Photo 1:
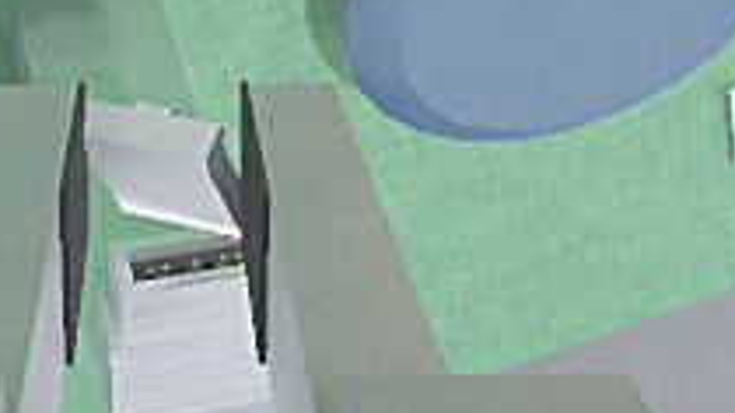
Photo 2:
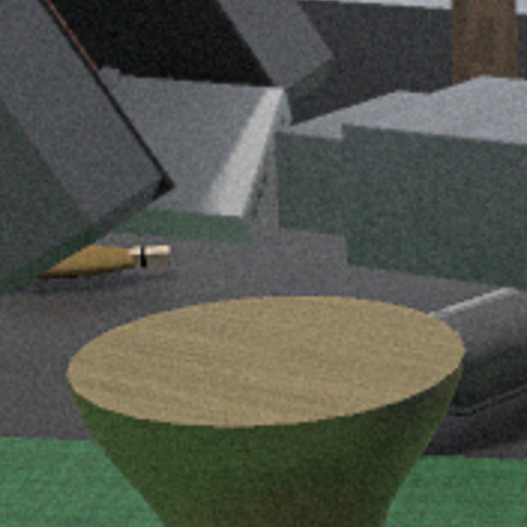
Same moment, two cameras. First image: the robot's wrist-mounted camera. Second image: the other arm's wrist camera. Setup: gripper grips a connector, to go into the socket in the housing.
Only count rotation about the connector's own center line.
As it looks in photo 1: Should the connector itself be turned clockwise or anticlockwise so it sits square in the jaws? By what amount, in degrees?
Anticlockwise, 23 degrees
